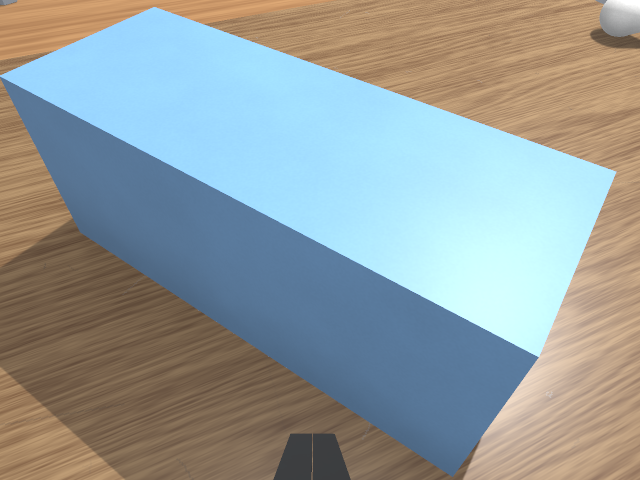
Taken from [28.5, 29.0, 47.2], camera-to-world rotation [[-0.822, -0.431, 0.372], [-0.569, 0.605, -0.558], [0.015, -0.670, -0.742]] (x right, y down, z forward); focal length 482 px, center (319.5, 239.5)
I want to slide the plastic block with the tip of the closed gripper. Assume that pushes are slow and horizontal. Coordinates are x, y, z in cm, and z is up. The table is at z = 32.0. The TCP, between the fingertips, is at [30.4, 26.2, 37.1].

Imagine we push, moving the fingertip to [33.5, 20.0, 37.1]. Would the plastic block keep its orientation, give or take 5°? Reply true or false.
false

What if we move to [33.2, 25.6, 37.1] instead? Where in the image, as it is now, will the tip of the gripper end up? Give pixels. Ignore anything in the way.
[229, 353]

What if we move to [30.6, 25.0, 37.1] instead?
[336, 394]

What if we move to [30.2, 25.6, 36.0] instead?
[335, 446]

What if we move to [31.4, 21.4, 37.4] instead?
[386, 268]
